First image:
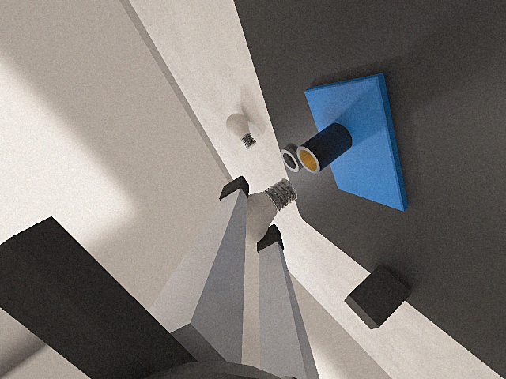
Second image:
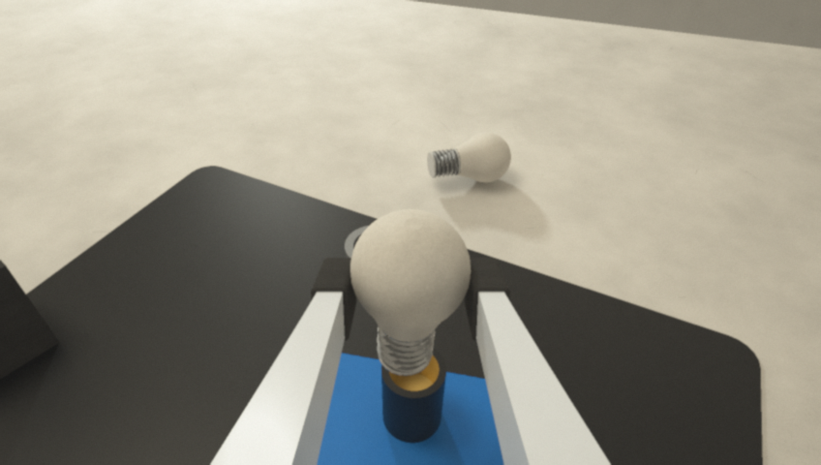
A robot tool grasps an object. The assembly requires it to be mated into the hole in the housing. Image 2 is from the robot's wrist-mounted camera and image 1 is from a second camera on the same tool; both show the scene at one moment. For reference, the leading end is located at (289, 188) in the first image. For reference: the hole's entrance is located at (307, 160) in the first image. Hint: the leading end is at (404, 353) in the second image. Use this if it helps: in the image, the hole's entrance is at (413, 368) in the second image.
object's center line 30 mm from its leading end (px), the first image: (252, 214)
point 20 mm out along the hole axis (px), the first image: (287, 175)
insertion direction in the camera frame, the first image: [0.79, -0.57, 0.22]
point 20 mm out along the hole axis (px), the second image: (415, 334)
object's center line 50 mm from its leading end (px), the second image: (413, 229)
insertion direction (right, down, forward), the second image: [-0.02, 0.74, 0.67]
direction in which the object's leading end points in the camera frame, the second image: [-0.05, 0.75, 0.66]
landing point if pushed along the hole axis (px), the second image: (403, 402)
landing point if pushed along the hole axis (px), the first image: (321, 164)
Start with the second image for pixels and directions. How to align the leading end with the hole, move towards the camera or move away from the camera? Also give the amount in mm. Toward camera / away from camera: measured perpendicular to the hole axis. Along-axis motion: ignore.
away, 13.7 mm
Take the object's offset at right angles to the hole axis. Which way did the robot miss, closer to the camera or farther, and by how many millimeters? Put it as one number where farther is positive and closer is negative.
-13.7 mm
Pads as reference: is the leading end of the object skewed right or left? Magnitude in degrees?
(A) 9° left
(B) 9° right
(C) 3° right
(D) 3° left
D
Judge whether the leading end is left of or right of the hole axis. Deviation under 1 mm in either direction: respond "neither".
left
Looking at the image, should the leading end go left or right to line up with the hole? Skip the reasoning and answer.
right
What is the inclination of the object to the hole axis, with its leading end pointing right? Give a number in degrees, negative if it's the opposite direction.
-2
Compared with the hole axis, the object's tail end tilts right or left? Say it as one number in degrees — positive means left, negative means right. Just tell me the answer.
-2
